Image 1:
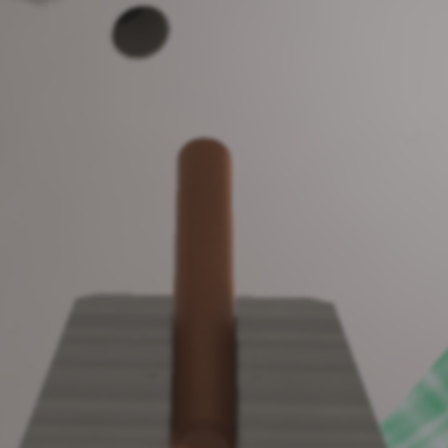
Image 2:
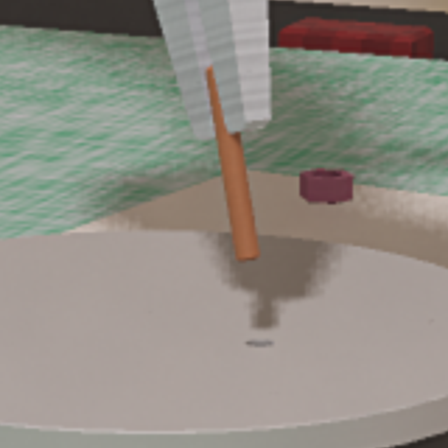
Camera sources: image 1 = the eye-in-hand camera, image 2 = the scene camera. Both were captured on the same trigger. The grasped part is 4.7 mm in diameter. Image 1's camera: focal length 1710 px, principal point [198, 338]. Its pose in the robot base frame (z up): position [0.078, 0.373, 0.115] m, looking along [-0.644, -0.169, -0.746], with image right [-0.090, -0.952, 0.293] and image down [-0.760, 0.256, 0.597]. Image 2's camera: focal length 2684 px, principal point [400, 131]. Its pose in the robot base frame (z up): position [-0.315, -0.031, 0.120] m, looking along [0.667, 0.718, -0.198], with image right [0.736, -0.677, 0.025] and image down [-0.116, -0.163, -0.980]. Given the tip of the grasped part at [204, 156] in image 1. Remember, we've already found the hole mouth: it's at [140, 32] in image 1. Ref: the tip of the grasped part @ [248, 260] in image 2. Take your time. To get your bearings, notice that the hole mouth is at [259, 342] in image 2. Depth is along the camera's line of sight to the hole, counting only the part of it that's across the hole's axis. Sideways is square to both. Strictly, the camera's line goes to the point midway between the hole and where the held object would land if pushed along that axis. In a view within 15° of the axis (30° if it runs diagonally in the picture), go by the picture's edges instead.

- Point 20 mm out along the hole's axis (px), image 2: [261, 239]
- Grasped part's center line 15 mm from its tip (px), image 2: [235, 181]
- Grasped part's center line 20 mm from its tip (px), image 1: [203, 299]
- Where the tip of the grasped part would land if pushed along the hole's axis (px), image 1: [151, 64]

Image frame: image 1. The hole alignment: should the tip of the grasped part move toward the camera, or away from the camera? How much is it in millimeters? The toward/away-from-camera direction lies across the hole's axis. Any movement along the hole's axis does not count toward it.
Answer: Toward, 3.6 mm
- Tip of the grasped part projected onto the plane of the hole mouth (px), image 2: [247, 346]
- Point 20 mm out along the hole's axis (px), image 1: [205, 144]
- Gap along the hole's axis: 16.6 mm

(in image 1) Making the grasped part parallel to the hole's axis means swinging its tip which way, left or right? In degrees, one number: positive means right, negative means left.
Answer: -15.9

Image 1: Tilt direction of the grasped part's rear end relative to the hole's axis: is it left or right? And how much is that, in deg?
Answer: Left, 15.9 degrees
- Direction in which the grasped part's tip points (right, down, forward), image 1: [0.01, -0.63, 0.78]

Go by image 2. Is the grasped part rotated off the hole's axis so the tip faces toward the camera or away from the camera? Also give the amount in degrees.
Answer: Toward, 14.2 degrees

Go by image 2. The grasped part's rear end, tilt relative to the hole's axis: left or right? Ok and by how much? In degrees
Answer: Left, 10.1 degrees
